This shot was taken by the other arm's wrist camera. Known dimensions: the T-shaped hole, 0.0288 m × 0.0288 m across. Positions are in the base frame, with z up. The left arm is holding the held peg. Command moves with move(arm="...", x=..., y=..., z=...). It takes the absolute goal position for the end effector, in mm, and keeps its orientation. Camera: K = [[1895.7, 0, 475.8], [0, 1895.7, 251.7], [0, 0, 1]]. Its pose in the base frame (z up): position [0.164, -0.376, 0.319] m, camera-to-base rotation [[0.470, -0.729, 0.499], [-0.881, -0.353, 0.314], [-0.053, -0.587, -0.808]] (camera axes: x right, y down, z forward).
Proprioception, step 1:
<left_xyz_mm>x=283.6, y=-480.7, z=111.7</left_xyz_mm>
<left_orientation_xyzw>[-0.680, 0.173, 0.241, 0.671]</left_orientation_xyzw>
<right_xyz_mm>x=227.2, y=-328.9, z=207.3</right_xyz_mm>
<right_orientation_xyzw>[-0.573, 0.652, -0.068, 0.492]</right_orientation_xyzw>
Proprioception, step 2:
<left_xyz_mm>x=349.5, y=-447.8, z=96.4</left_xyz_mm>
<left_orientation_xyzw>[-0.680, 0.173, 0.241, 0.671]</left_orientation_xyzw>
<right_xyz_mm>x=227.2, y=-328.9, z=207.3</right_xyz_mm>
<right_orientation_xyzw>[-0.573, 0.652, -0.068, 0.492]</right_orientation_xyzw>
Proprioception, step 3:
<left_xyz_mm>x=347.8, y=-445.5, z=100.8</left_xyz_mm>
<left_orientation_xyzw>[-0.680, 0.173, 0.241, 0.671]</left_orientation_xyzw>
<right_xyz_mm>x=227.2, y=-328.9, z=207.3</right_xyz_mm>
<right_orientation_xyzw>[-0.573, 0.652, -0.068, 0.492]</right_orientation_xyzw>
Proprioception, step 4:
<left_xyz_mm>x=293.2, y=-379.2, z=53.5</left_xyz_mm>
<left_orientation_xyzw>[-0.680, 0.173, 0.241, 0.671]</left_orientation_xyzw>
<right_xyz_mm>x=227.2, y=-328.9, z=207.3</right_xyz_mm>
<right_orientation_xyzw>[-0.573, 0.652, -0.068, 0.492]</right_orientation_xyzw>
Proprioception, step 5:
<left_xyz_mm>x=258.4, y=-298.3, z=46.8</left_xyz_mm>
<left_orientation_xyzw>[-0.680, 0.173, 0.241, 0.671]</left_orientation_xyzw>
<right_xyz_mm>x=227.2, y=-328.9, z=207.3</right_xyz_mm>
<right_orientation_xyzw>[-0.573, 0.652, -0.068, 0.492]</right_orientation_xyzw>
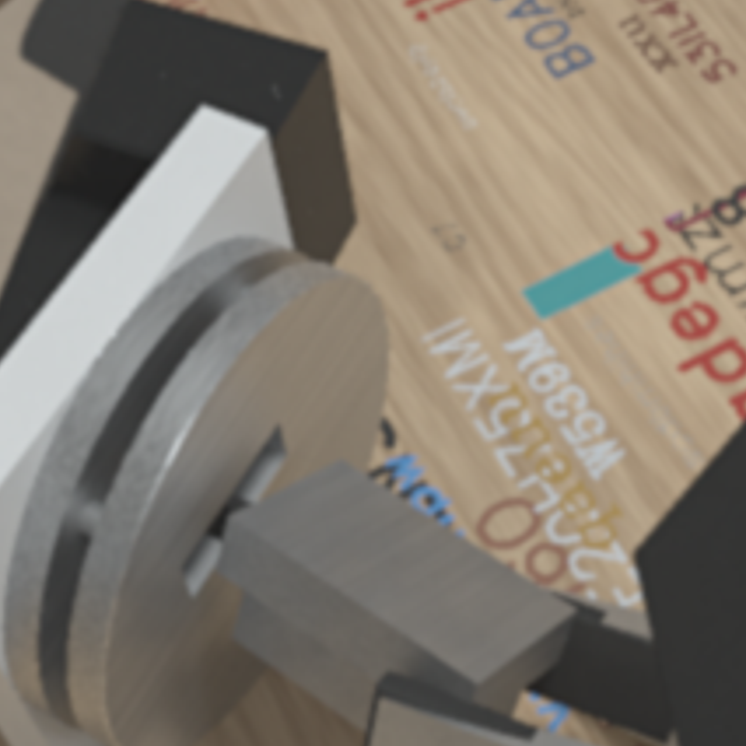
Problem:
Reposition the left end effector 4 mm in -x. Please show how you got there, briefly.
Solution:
Now at x=258.4, y=-298.3, z=46.8
Move by x=-4.0, y=0.0, z=0.0
x: 258.4 - 4.0 = 254.4
y: -298.3 + 0.0 = -298.3
z: 46.8 + 0.0 = 46.8
Answer: move(arm="left", x=254.4, y=-298.3, z=46.8)
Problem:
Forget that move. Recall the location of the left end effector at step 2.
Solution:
x=349.5, y=-447.8, z=96.4
